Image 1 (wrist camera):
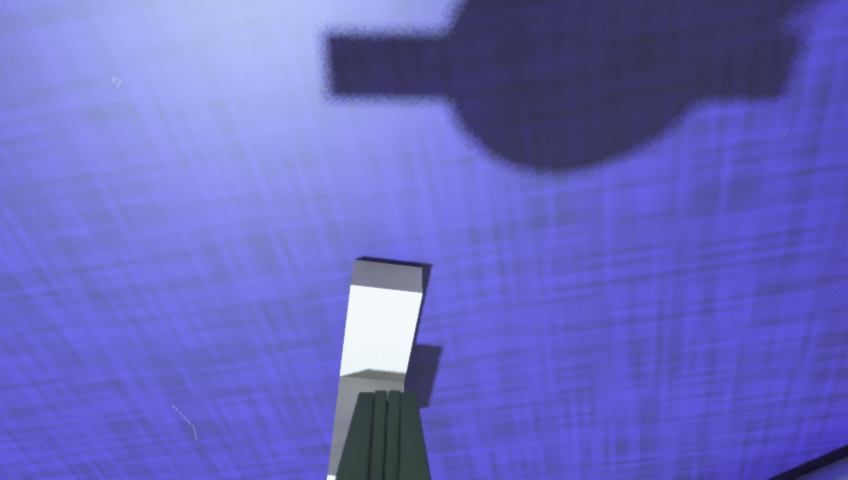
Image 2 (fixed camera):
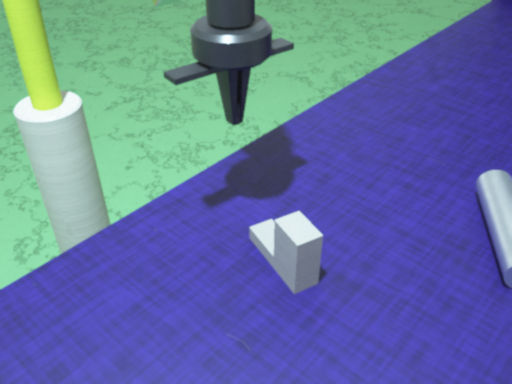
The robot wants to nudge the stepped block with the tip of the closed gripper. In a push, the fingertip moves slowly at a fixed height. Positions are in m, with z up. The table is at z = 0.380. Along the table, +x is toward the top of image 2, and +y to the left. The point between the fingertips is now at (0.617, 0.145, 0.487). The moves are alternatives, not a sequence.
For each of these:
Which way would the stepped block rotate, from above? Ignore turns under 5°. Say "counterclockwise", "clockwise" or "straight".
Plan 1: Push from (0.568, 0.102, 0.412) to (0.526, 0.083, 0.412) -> clockwise
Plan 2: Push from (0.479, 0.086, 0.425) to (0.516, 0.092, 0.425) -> straight
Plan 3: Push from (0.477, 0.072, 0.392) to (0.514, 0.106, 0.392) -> clockwise
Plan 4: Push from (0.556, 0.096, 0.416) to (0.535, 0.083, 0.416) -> clockwise
